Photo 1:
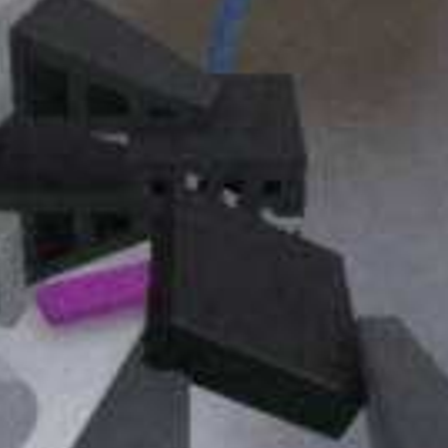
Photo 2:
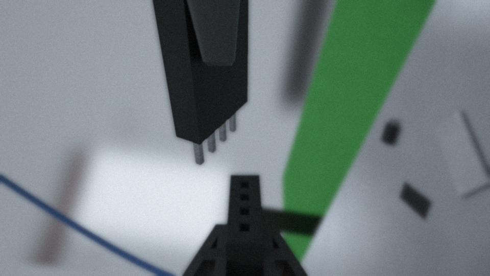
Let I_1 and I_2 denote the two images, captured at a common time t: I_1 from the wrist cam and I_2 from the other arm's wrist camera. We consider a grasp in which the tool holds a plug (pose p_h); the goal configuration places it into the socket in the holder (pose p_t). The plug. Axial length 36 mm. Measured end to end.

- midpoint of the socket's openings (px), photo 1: [215, 189]
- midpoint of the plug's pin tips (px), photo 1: [245, 205]
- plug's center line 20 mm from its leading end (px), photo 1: [252, 295]
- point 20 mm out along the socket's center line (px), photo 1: [218, 265]
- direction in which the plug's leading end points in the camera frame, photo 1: [0.00, -0.34, 0.94]
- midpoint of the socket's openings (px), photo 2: [245, 203]
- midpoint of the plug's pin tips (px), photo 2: [217, 145]
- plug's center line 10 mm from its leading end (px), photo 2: [215, 110]
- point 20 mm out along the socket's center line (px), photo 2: [245, 144]
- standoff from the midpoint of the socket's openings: 17 mm
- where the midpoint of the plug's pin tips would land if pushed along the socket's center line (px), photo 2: [221, 194]
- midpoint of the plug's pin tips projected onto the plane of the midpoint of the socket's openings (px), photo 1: [241, 144]

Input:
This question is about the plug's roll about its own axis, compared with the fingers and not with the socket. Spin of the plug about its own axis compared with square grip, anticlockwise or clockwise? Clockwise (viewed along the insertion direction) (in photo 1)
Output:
clockwise

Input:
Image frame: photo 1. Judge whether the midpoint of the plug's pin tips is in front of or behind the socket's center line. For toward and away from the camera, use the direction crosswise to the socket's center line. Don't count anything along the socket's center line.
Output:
in front

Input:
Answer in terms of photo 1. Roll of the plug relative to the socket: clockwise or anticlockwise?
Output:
clockwise

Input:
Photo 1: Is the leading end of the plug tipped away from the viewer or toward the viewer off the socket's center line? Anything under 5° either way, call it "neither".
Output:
neither

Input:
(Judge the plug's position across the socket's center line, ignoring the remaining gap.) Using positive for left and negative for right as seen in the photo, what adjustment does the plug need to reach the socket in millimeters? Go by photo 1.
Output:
+4 mm

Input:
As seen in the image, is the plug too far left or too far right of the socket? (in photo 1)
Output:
Too far right
